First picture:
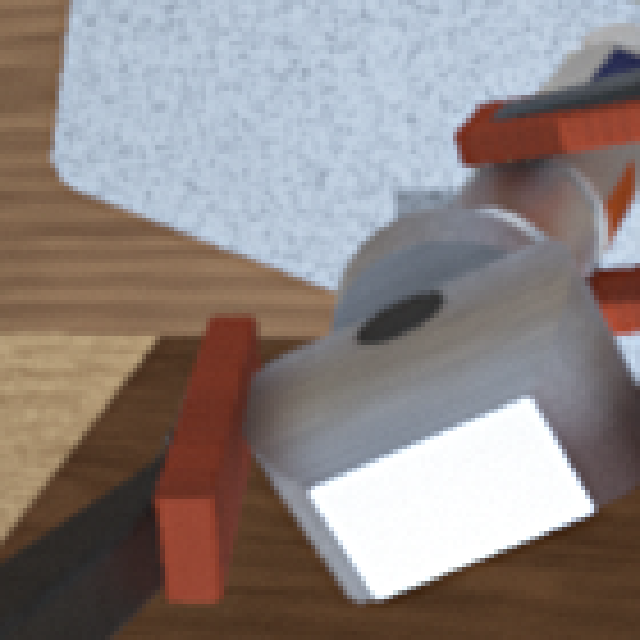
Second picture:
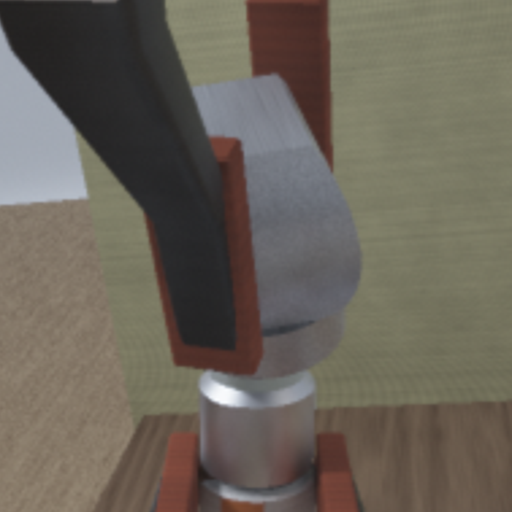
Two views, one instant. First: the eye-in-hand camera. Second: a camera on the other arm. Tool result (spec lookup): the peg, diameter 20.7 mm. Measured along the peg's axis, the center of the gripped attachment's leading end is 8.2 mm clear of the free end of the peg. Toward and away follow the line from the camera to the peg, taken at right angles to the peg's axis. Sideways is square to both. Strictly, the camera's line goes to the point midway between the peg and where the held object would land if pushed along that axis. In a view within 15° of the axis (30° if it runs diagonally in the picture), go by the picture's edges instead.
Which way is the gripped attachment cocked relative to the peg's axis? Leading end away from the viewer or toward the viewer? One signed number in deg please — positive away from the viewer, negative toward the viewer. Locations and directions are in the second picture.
19.0

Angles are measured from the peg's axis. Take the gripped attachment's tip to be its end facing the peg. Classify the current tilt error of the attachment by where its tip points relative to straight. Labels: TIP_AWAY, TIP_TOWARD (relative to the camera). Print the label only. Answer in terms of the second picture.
TIP_AWAY
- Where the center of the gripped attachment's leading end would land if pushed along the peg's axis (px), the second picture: (264, 368)
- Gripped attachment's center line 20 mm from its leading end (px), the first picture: (450, 395)
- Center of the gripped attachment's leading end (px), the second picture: (264, 325)

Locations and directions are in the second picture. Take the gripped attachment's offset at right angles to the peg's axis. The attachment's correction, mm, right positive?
-1 mm

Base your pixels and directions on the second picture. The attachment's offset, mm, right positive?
1 mm
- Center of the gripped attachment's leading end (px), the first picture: (450, 309)
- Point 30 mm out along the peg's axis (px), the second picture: (256, 204)
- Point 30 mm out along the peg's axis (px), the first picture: (400, 410)
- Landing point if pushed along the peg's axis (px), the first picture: (471, 279)
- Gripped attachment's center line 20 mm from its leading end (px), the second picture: (255, 229)
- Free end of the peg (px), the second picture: (257, 372)
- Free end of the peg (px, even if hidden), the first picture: (485, 288)
